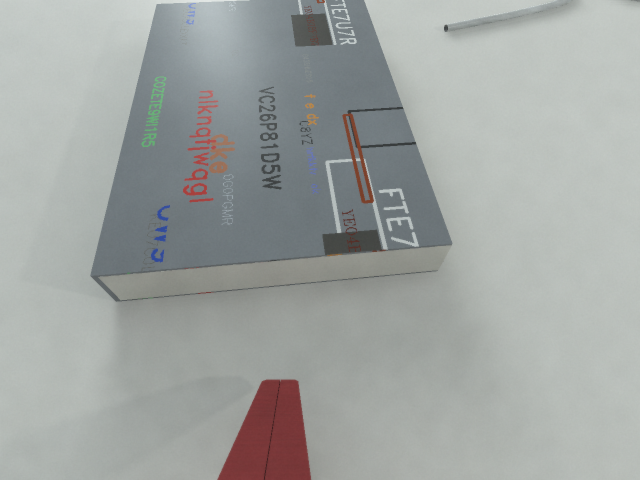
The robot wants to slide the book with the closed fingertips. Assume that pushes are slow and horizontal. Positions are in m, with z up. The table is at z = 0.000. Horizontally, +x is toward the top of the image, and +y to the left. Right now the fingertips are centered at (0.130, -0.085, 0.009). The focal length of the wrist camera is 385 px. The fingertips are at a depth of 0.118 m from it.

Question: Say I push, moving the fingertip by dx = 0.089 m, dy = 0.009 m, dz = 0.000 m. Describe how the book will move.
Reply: It slides along with almost no turn.

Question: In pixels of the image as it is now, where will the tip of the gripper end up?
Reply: (271, 170)

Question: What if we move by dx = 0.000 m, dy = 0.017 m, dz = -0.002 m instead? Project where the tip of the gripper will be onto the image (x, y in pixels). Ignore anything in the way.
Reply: (224, 385)

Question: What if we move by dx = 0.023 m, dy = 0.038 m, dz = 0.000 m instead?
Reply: (171, 312)

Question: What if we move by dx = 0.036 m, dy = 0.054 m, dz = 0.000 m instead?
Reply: (134, 278)

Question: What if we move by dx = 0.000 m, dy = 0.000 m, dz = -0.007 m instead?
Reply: (282, 389)

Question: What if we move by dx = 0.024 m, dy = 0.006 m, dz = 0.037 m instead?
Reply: (251, 251)
